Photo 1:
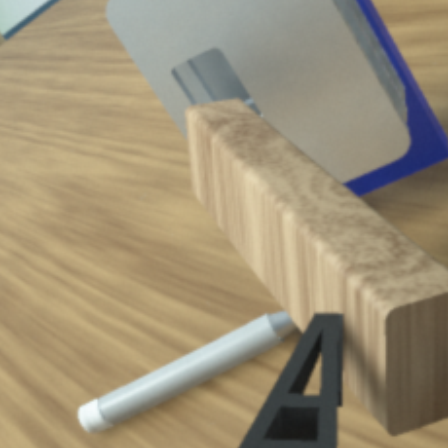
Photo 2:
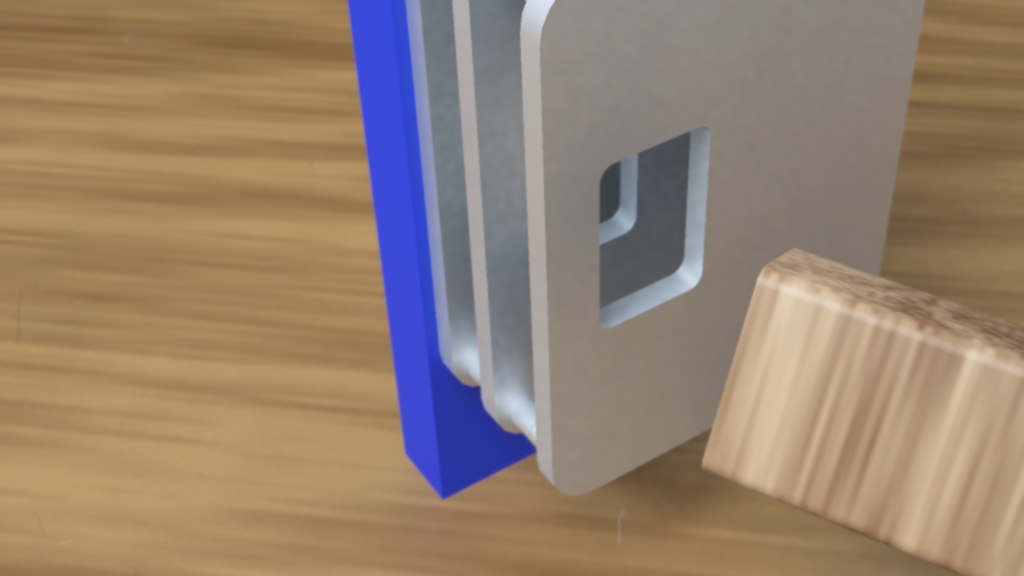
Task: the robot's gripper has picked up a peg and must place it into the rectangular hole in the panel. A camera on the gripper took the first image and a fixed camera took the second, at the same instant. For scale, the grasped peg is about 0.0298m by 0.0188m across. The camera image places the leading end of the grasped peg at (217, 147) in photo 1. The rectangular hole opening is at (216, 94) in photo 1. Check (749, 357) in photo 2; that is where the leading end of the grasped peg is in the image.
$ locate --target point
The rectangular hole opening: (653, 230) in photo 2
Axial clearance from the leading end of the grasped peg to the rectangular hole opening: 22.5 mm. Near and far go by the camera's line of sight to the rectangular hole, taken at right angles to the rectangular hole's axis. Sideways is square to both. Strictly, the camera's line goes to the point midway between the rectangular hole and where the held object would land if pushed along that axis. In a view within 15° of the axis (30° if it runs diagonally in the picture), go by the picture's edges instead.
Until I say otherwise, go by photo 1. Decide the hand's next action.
Tilt the peg's rear end 21° left and 19° to the far side, pivoting on its tip. Roll it 28° counterclockwise, as seen from its rear end. Shift the peg 5.0 mm left and 5.5 mm to the near side. Then slide it straight in.
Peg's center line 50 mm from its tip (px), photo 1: (275, 208)
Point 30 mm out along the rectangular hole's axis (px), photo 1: (202, 141)
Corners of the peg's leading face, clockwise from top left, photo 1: (184, 106), (243, 97), (249, 186), (192, 196)
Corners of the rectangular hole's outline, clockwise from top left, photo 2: (599, 169), (711, 121), (701, 284), (599, 333)
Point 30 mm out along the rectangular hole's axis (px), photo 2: (792, 348)
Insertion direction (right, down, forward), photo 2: [-0.54, -0.54, 0.65]
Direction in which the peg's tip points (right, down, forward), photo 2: [-0.87, -0.33, 0.36]
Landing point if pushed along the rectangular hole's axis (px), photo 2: (650, 270)
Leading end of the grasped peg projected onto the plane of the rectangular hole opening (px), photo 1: (227, 112)

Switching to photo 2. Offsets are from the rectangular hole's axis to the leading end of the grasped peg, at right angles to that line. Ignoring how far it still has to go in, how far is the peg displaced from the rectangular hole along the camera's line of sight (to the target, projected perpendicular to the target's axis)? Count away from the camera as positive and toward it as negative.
+5.7 mm

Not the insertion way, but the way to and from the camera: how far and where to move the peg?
5.7 mm closer to the camera
